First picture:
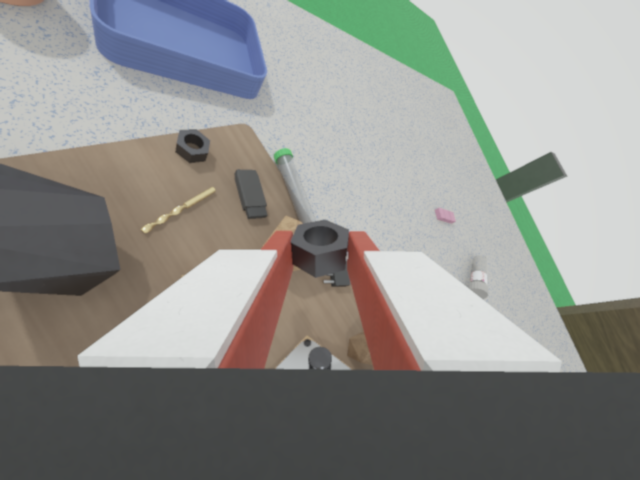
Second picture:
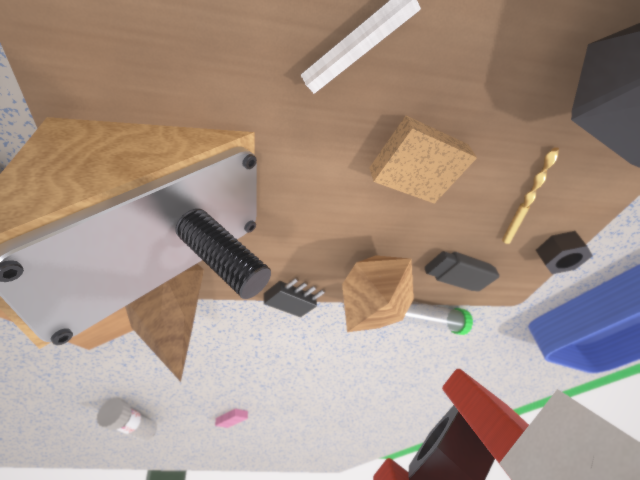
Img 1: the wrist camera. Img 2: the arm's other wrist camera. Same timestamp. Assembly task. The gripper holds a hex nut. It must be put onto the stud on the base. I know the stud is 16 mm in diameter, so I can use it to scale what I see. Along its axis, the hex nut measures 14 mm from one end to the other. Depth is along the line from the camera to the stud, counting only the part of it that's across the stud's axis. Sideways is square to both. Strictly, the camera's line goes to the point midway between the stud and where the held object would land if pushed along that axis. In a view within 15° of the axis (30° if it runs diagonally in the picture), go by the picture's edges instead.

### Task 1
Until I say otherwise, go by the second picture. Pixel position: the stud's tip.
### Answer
[256, 283]

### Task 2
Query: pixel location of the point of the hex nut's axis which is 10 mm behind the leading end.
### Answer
[461, 463]

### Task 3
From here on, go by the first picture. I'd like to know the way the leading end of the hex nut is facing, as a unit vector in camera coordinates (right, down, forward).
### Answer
[-0.01, 0.81, 0.58]

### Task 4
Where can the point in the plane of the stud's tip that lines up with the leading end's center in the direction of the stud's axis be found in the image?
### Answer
[319, 347]

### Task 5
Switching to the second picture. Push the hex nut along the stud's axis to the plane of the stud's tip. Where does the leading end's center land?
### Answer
[265, 284]

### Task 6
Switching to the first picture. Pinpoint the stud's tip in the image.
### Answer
[320, 356]

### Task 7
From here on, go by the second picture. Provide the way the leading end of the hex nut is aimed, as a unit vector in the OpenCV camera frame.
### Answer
[-0.73, -0.56, 0.39]

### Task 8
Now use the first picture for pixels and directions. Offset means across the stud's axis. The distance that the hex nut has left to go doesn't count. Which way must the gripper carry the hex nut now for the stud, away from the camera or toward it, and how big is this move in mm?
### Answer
Toward the camera, 6 mm.

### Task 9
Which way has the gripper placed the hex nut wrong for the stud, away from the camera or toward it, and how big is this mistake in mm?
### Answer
Away from the camera, 6 mm.

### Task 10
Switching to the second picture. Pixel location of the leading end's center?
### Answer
[433, 438]

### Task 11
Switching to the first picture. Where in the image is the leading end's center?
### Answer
[320, 257]

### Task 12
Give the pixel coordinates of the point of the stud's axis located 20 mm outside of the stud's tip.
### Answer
[320, 338]

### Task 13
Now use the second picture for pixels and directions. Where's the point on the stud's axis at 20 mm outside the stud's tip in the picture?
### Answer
[293, 317]
